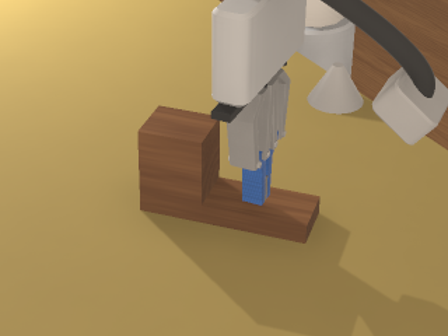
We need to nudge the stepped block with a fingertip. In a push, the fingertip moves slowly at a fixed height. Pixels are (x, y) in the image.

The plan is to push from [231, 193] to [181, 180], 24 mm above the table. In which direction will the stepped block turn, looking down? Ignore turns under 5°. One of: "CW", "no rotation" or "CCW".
CW
